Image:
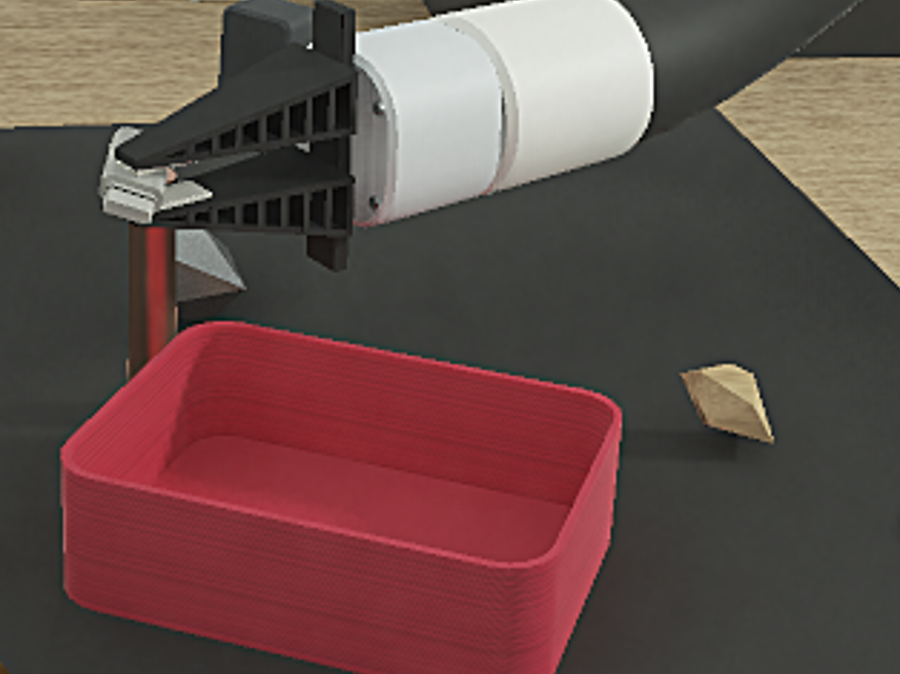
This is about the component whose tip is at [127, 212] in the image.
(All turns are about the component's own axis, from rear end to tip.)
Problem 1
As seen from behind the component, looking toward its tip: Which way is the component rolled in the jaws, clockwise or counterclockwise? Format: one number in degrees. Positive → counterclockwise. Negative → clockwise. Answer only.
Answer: 19
